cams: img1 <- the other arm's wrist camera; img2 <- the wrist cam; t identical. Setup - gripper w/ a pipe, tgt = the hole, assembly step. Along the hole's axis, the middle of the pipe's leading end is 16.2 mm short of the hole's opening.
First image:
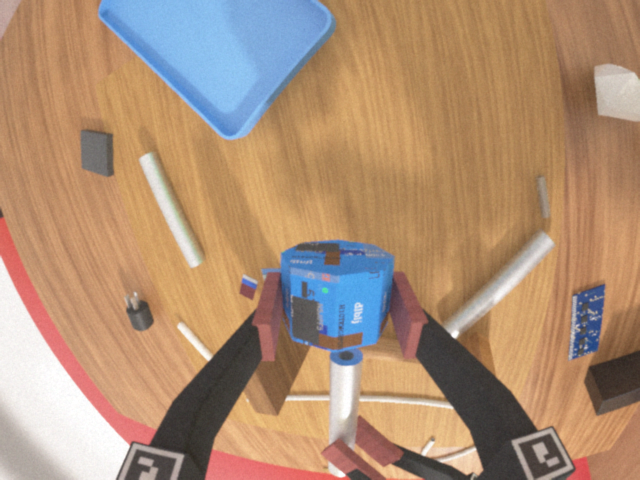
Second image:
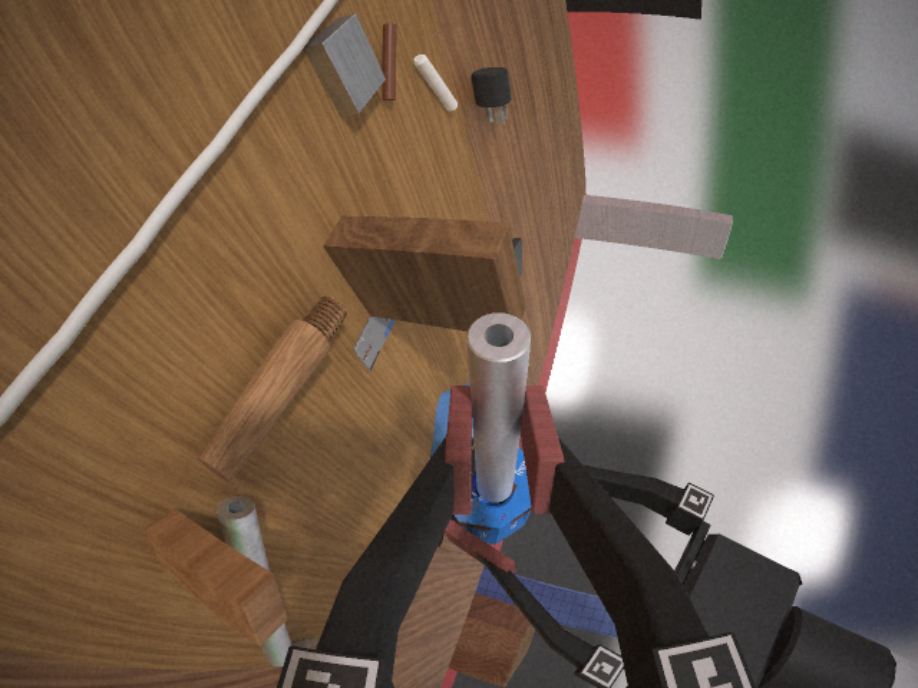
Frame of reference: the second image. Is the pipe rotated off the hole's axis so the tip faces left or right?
right

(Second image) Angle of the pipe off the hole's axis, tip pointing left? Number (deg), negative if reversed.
-2.1

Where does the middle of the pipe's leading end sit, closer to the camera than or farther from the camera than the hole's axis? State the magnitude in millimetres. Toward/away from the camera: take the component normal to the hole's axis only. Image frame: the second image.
closer, 4.7 mm
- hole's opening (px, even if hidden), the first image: (340, 327)
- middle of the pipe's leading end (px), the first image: (346, 355)
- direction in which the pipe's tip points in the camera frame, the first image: [-0.01, -0.95, -0.31]
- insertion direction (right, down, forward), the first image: [0.01, -0.96, -0.28]
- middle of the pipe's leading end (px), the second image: (494, 485)
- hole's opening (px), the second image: (493, 488)
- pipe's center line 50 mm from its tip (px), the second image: (496, 440)
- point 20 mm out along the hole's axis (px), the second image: (495, 474)
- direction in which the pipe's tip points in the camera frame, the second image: [0.06, 0.62, 0.78]
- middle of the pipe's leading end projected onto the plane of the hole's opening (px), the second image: (493, 496)
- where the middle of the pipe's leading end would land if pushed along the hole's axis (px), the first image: (348, 329)

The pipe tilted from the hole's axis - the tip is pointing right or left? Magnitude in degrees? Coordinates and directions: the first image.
left, 1.2°

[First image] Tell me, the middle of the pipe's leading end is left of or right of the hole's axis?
right

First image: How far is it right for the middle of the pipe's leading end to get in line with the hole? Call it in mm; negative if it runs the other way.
-4.1
